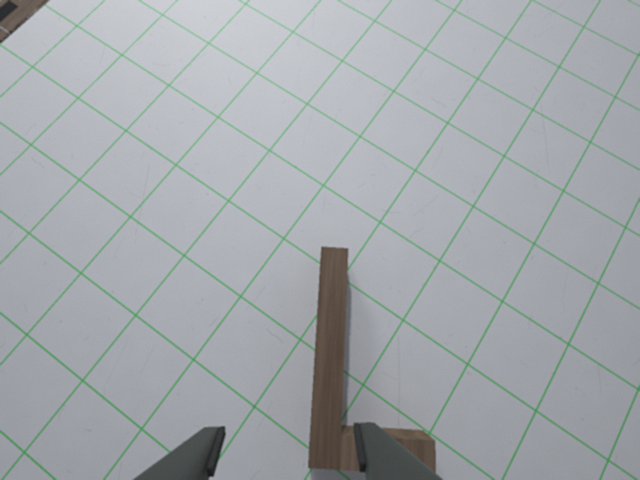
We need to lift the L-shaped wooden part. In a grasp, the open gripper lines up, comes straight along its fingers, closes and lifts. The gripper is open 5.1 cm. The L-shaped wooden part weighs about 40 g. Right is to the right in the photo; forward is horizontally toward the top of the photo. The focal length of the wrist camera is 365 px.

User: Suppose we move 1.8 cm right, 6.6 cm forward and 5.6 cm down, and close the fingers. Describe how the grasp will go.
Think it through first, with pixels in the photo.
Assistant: Open fingertips: (286, 284) and (371, 282)
Their height above the table: 2.2 cm
Way in: clear.
The fingers overlap it by 0.3 cm from their tips.
Width at the pads: 1.6 cm
Once gripped, the pads press on it head-on.
Weight: about 40 g
Center of mass: (344, 377)
The pads can hold that.
Answer: It's held firmly, and lifts cleanly.

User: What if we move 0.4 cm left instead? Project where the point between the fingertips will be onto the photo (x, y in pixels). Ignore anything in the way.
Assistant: (280, 428)

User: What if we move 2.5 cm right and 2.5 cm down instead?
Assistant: (346, 415)
